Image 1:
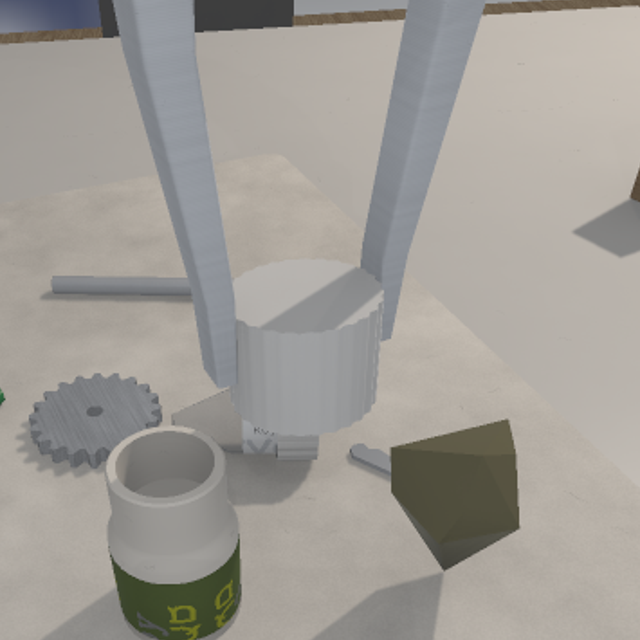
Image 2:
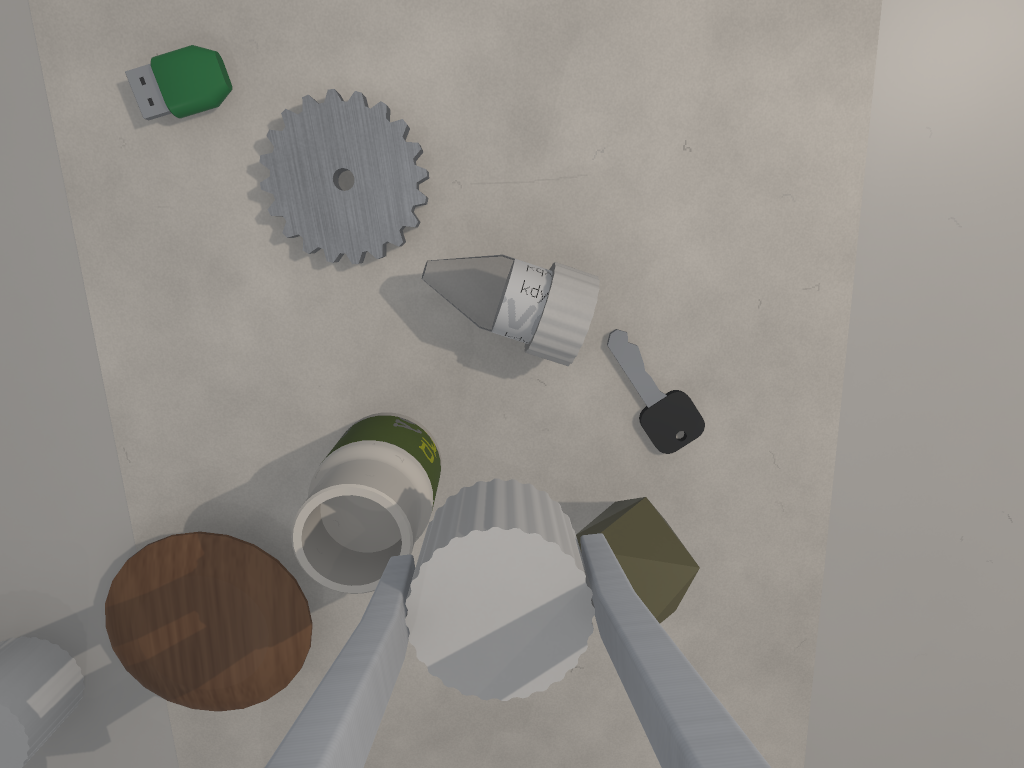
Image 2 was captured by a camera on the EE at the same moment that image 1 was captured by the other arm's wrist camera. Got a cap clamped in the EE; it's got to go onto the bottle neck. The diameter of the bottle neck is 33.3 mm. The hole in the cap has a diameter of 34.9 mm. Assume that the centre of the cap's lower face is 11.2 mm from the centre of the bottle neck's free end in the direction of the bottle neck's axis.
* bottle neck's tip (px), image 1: (164, 462)
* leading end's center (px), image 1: (302, 392)
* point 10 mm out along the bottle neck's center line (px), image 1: (161, 434)
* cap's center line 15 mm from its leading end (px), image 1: (302, 344)
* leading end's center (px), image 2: (500, 552)
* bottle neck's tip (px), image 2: (351, 541)
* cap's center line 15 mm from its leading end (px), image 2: (500, 581)
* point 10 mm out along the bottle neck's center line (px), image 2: (342, 560)
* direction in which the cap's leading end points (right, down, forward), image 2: [-0.02, -0.18, 0.98]
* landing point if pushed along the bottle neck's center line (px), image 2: (500, 531)
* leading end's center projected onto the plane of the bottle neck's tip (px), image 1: (301, 424)
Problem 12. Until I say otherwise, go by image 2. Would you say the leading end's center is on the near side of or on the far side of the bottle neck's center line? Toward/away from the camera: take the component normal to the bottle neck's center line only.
near side
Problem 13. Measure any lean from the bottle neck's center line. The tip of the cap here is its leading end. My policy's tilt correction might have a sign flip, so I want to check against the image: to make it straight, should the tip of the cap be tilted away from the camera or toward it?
The tip should be tilted toward the camera.
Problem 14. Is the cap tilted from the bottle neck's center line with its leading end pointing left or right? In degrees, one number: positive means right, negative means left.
1
